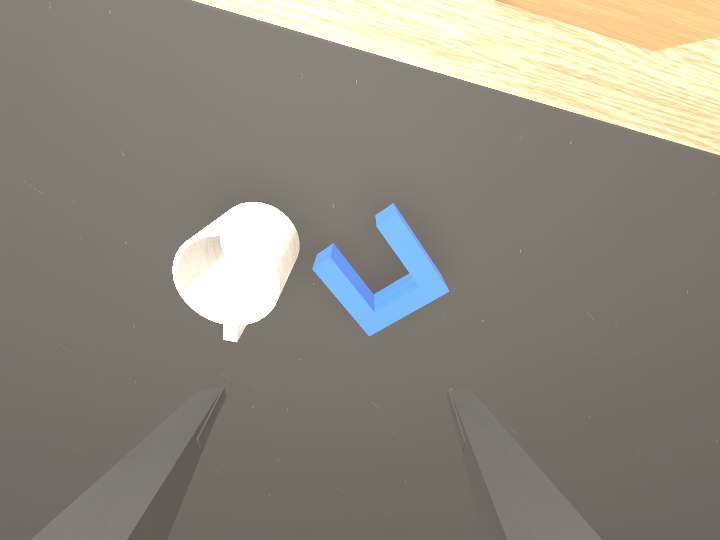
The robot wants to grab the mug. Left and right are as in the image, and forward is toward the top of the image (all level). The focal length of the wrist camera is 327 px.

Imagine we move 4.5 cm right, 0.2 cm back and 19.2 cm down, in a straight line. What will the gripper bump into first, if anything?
Nothing

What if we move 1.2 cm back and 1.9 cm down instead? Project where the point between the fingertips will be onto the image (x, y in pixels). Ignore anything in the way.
[340, 381]

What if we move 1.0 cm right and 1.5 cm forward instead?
[362, 362]
